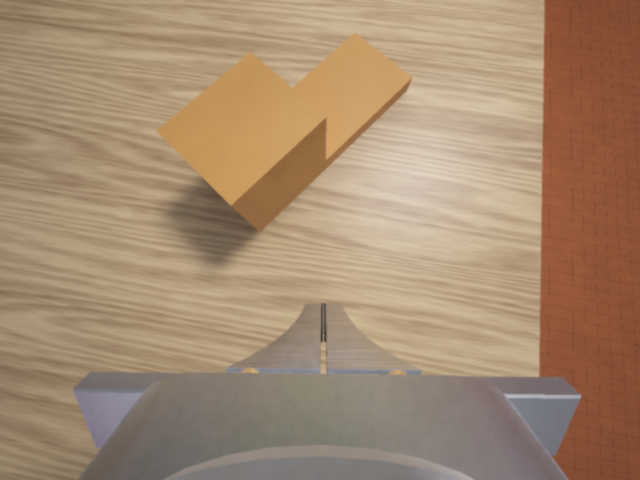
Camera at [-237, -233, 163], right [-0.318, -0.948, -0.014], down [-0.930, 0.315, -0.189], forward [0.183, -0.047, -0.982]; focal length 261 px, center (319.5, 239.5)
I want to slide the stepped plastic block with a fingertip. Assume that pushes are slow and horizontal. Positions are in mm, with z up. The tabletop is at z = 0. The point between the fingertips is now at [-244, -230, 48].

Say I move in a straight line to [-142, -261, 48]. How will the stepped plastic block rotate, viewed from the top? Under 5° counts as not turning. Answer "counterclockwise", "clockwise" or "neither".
counterclockwise

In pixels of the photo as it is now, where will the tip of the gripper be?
[317, 90]

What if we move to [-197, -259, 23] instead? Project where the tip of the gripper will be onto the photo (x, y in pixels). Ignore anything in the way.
[346, 205]
